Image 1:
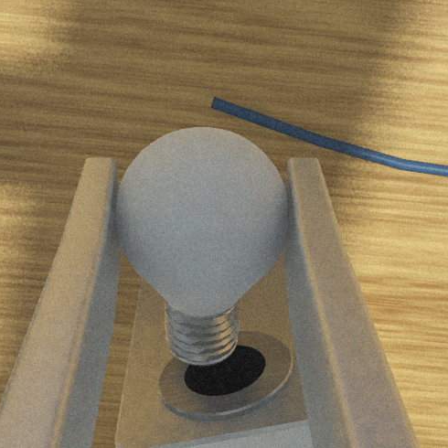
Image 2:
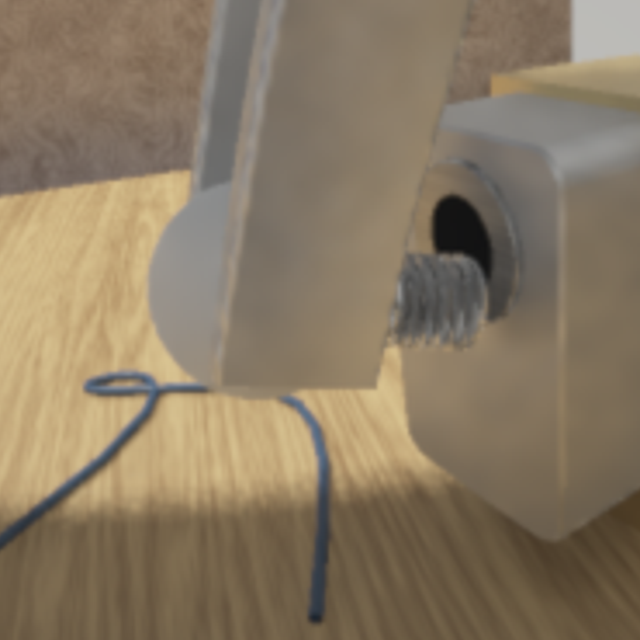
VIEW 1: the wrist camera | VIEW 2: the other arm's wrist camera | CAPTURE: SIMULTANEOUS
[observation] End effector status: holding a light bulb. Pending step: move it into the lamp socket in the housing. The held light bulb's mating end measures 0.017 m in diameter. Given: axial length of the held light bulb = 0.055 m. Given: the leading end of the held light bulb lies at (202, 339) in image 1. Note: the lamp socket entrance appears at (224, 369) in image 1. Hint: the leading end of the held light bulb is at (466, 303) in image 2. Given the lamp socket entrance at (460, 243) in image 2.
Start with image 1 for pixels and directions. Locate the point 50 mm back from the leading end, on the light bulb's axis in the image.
(202, 165)
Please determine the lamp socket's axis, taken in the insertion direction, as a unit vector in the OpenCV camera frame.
[0.23, 0.89, 0.39]
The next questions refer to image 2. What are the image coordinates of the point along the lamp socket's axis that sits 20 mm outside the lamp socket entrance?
(365, 273)
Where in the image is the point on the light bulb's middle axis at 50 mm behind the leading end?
(181, 283)
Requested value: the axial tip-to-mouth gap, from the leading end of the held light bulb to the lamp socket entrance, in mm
2.9 mm
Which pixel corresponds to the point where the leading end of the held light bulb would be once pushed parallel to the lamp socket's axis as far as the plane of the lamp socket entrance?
(478, 298)
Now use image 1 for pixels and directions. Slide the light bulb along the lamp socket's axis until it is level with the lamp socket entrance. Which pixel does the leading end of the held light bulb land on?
(204, 349)
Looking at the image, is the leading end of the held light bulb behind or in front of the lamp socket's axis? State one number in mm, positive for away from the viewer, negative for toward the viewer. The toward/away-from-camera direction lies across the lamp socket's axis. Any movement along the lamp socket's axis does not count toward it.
9.8
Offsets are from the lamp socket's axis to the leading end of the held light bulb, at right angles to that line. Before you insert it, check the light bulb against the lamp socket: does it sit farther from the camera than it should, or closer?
Farther
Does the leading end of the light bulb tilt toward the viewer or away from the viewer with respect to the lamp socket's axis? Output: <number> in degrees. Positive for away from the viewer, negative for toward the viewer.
18
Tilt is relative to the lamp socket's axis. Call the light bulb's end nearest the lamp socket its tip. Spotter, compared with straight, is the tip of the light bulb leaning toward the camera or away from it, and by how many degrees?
Away from the camera, 18°
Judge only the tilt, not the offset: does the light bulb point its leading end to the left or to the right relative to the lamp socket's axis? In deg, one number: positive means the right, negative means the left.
-10
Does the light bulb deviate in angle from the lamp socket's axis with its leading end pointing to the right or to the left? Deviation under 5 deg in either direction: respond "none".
Left
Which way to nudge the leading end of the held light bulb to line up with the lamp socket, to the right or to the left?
Right
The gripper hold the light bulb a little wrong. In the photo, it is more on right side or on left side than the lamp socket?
Left side
